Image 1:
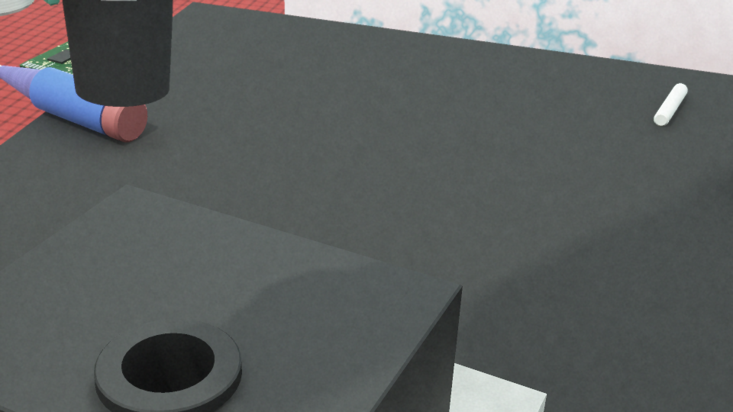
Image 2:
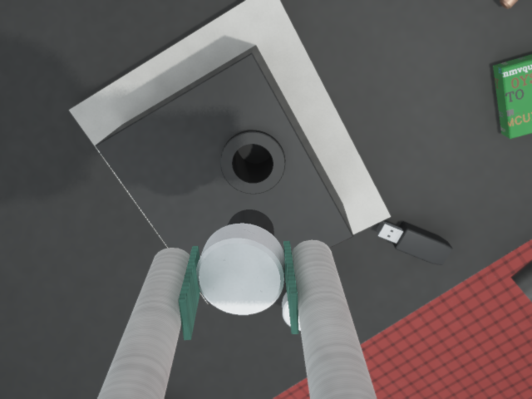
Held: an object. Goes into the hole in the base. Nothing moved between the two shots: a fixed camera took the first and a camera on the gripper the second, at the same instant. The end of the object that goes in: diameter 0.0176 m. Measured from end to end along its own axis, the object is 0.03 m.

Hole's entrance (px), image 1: (168, 361)
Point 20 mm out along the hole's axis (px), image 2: (250, 179)
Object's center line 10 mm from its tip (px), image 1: (120, 32)
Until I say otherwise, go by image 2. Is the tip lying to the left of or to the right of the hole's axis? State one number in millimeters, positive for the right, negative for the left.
2.7
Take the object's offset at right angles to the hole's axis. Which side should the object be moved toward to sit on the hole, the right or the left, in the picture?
left
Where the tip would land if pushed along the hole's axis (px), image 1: (148, 352)
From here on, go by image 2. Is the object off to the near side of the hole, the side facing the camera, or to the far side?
far
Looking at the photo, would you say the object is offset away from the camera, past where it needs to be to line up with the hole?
Yes
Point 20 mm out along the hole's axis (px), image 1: (161, 279)
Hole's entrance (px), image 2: (252, 163)
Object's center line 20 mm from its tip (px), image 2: (243, 260)
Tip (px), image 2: (250, 231)
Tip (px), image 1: (122, 88)
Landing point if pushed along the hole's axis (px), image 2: (257, 173)
